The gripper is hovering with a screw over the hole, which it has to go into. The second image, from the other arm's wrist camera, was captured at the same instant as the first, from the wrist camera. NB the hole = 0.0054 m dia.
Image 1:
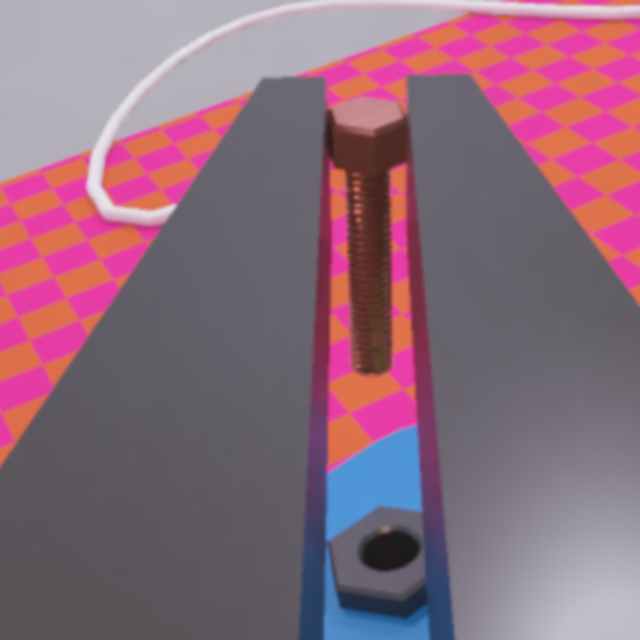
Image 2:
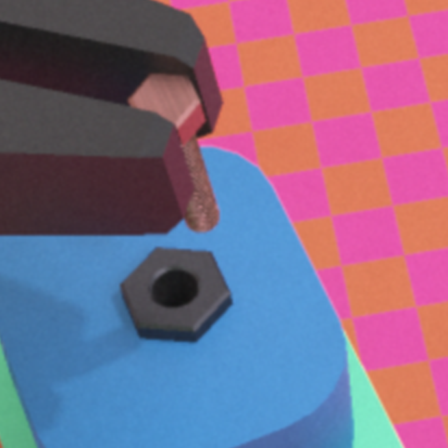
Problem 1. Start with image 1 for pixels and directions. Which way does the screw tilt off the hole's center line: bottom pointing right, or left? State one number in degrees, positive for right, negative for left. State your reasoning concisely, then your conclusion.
Bottom at (371, 365)
20 mm back along its center line: (368, 169)
If it were straight, that would be at (329, 172)
The difference has a component of 38.4 px right
At about 11.97 px/mm, that's 38.4 / 11.97 = 3.2 mm
Its rear end leans asin(3.2 / 20) = 9° that way, so its bottom points left
=> -9
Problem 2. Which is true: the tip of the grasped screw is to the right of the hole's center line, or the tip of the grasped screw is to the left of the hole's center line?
right
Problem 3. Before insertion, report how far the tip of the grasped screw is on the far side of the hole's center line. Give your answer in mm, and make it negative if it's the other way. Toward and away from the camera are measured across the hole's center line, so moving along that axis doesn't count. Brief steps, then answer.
Image 1: bottom at (371, 365), hole at (389, 548)
Image 2: bottom at (202, 217), hole at (174, 286)
Let g be the gap along the axis, d the offset away from image 1's camera, and s the offset to the right in image 1
s ≈ 2.1 mm
In image 1 it looks 16.1 mm out along the axis: 0.74 g + 0.67 d - 0.01 s = 16.1
In image 2 it looks 4.4 mm across the axis (right is positive): 0.94 d - 0.35 s = 4.4
Solving: g = 16.8 mm, d = 5.5 mm
=> 5.5
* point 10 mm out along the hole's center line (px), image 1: (370, 465)
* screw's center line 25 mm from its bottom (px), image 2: (163, 99)
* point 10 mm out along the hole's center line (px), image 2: (164, 235)
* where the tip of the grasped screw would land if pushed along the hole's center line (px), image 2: (217, 305)
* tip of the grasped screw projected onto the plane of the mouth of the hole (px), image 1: (402, 505)
